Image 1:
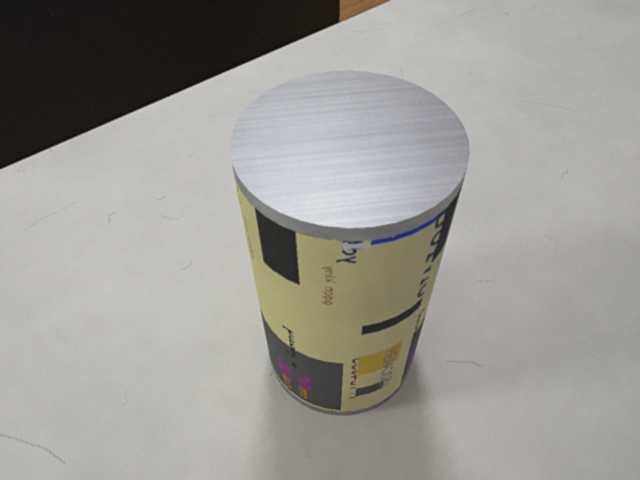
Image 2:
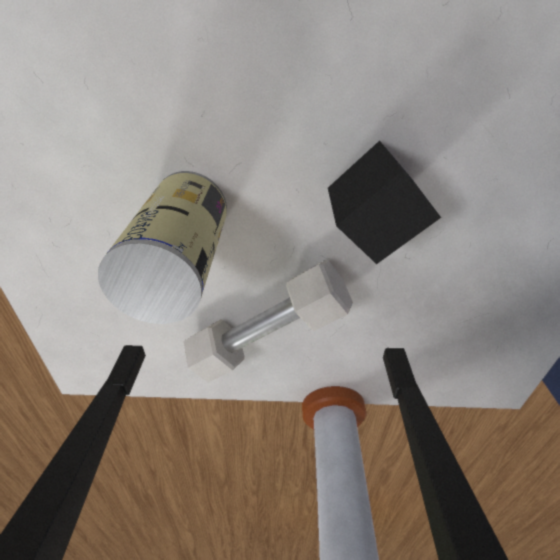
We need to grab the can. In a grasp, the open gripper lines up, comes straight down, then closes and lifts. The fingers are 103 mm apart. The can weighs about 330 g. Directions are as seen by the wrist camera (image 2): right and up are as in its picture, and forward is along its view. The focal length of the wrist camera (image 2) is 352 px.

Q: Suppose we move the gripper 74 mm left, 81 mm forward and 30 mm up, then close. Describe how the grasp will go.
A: It's held firmly, and lifts cleanly.
